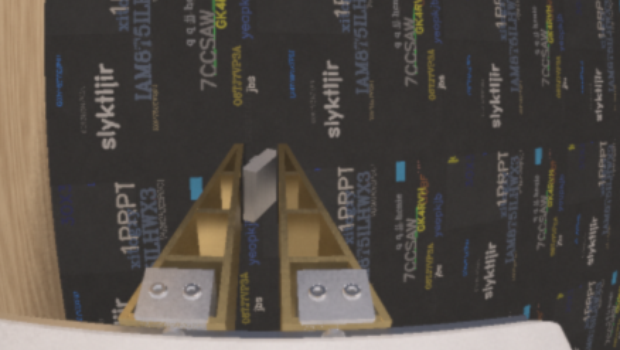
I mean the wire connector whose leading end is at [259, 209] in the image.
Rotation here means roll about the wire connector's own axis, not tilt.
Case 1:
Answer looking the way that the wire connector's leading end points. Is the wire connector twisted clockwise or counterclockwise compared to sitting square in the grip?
clockwise
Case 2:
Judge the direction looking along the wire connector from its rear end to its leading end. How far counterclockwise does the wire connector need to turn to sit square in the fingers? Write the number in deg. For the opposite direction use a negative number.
23
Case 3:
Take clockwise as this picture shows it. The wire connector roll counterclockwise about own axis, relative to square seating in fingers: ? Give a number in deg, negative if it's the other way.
-23
